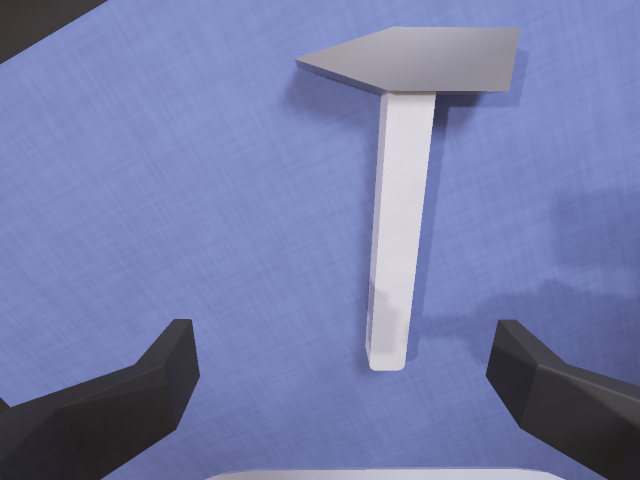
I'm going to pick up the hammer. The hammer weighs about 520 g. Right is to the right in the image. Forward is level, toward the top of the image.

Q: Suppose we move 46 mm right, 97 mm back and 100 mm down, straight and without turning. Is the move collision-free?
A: Yes.
